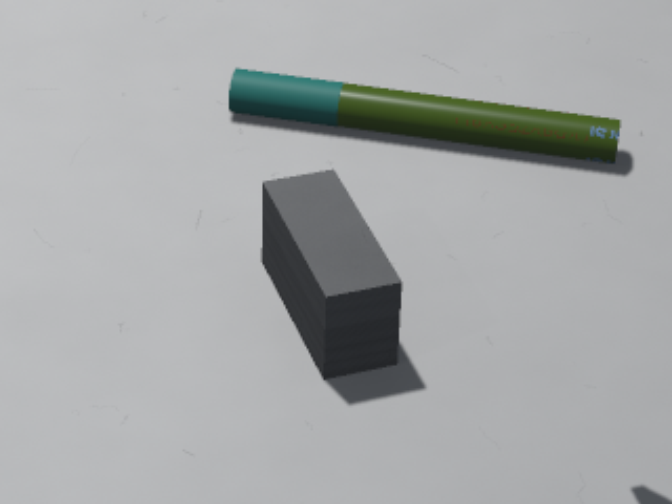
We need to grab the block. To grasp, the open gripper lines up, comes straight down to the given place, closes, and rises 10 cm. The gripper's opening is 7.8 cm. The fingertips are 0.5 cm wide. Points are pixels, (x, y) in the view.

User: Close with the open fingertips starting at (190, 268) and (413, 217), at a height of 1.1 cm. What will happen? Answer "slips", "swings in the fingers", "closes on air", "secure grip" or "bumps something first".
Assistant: secure grip
